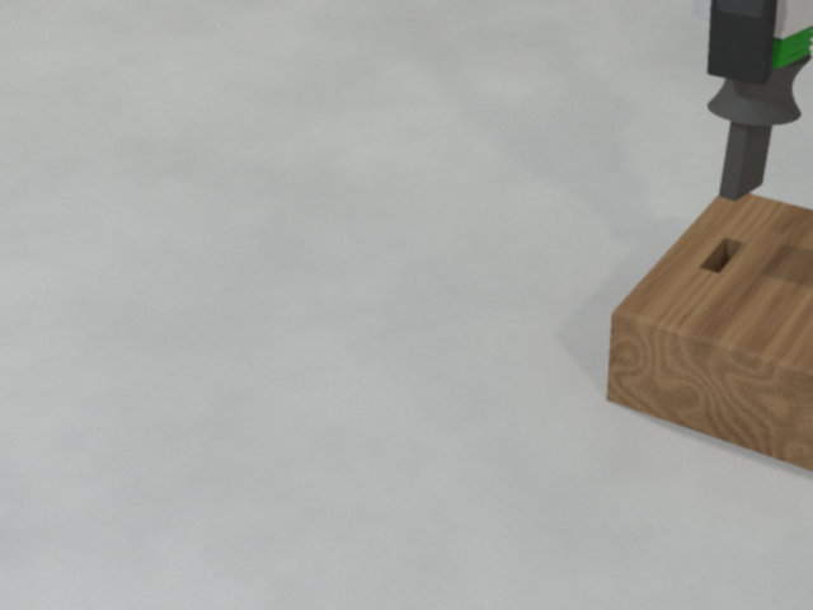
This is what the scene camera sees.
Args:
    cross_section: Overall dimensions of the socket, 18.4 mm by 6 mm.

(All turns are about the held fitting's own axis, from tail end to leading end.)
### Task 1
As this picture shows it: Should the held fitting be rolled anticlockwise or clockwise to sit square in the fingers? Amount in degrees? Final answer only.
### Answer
anticlockwise, 7°
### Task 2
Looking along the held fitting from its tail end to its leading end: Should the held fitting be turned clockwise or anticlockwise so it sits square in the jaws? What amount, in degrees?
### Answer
anticlockwise, 7°
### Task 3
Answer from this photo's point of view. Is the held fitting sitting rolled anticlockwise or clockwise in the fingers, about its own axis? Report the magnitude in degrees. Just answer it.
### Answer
clockwise, 7°
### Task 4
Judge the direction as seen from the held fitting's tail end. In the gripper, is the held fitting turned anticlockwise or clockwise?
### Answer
clockwise
